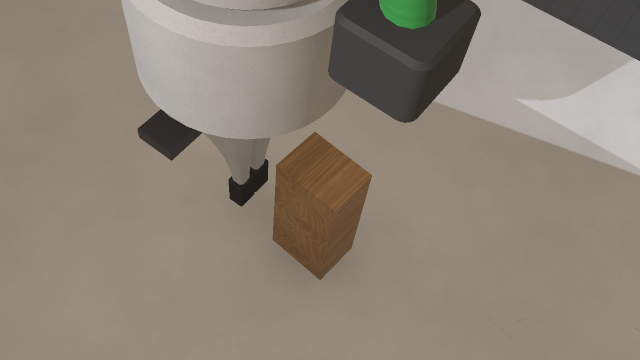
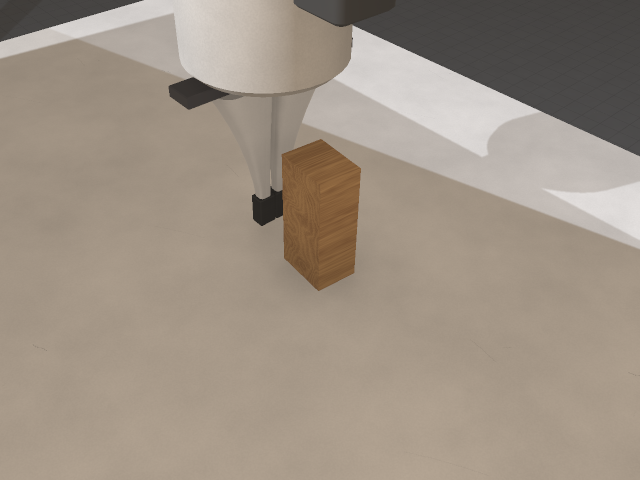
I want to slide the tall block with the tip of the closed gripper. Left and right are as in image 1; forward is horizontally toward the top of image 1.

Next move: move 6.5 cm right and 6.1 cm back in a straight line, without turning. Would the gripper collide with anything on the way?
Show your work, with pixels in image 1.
Path of the gripper's tip: (248, 188) to (386, 312)
Height above the table: 0.9 cm to 0.9 cm
After 1.8 cm, a finger hits the tall block at (277, 165).
Answer: Yes
